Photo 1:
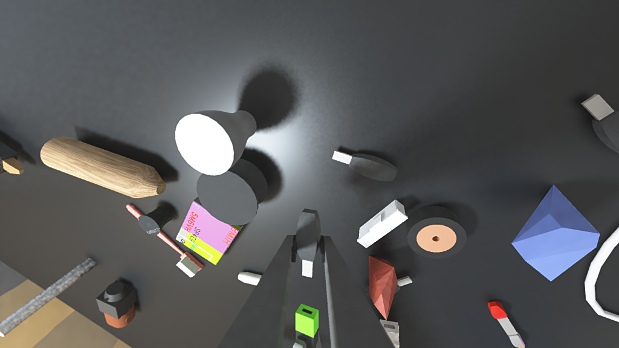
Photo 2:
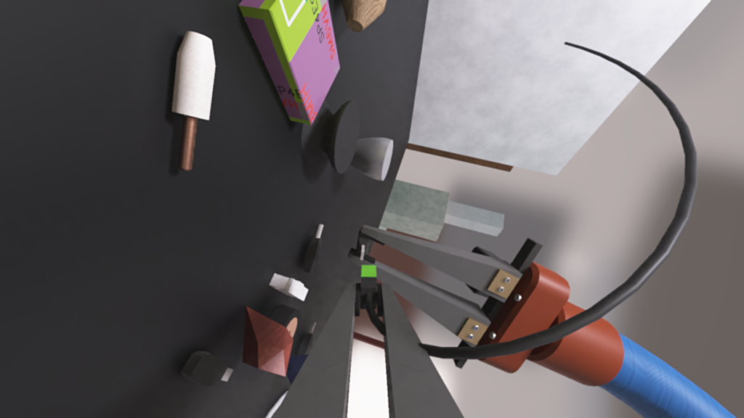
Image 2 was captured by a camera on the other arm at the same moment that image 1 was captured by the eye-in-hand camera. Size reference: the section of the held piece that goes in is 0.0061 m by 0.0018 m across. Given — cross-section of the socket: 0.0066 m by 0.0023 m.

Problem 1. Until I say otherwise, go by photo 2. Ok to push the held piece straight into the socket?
No. Roll the held piece 7.8° clockwise, as seen from its rear end. Shift the held piece 4.2 mm right and 1.8 mm to the far side. Then slide it straight in.
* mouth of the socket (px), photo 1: (307, 311)
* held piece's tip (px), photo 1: (307, 275)
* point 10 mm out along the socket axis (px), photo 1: (307, 297)
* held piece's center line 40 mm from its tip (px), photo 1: (309, 216)
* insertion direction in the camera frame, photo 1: [0.00, 0.97, 0.24]
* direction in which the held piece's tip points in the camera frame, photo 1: [-0.03, 0.97, 0.25]
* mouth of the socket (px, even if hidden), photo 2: (368, 275)
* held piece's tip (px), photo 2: (362, 256)
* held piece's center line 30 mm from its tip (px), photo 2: (363, 240)
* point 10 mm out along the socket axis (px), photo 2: (368, 267)
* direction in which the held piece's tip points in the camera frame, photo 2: [0.01, 0.22, -0.98]
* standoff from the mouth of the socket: 22.3 mm
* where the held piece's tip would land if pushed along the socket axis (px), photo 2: (361, 272)
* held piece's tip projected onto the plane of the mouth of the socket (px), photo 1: (307, 305)
